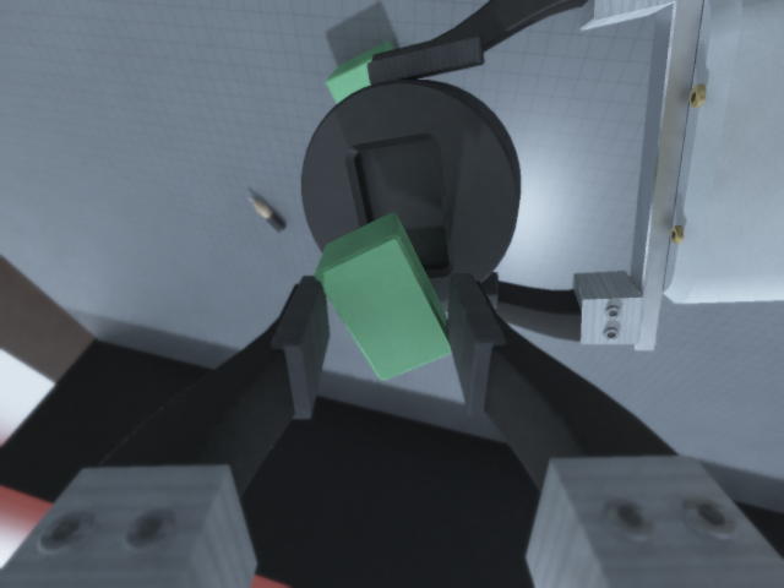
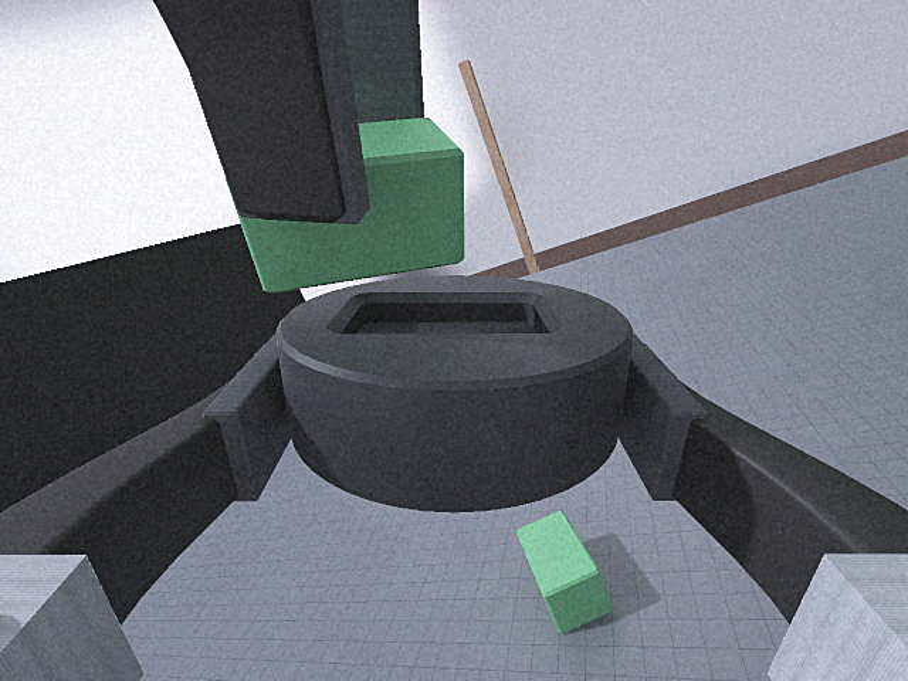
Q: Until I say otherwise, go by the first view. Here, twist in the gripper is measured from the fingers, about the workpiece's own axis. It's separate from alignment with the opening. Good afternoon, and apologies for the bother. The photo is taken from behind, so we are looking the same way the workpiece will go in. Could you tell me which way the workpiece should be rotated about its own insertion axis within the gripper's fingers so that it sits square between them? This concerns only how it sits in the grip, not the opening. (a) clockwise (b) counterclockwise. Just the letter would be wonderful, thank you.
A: a

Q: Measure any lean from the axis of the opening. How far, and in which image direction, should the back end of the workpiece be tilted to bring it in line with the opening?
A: 19° to the left

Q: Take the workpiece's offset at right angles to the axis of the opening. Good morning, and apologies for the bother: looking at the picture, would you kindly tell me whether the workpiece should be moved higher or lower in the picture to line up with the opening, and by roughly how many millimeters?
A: Higher, by 17.2 mm

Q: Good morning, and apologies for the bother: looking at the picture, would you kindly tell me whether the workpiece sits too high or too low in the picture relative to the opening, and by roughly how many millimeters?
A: Too low, by 17.2 mm

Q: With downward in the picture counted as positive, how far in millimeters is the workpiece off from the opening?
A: +17.2 mm

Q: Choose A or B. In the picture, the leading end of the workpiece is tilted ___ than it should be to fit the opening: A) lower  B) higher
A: A

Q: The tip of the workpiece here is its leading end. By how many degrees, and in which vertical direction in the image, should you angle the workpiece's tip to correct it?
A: 3° up

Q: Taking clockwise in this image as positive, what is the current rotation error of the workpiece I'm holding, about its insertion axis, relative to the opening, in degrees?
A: -16°

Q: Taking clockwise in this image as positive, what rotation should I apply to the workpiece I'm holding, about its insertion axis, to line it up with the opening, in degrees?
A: +16°

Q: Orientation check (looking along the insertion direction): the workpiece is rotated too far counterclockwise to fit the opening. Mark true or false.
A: True
